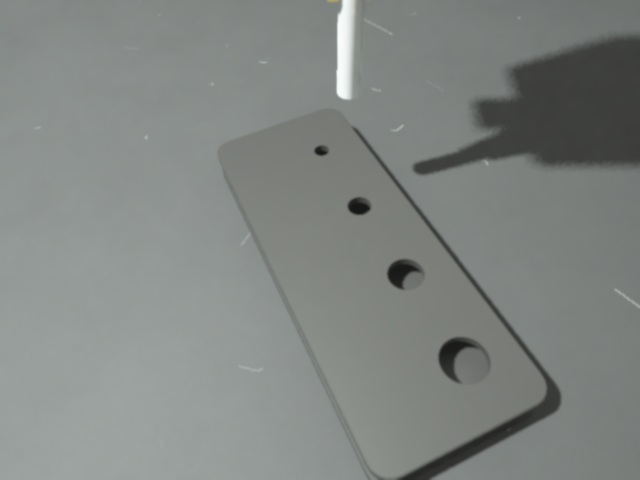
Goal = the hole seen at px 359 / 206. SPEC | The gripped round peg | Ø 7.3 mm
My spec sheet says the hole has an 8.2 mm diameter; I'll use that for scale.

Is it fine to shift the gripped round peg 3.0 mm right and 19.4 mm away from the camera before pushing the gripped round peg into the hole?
Not yet. That move goes the wrong way. Tilt the gripped round peg's tail end 2° left, pivoting on its tip. Move the gripped round peg 3.0 mm right and 19.4 mm toward the camera. Then slide it straight in.

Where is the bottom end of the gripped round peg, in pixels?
[349, 93]

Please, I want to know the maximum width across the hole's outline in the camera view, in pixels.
24 px

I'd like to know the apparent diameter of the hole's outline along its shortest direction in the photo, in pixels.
18 px

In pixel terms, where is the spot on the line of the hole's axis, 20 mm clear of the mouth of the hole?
[359, 164]

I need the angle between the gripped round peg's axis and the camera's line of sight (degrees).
53°

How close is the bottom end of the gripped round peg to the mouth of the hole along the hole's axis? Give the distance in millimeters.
32.0 mm

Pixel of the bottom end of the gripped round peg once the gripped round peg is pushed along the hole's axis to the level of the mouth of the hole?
[350, 166]

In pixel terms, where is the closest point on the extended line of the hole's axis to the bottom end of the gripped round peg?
[359, 134]
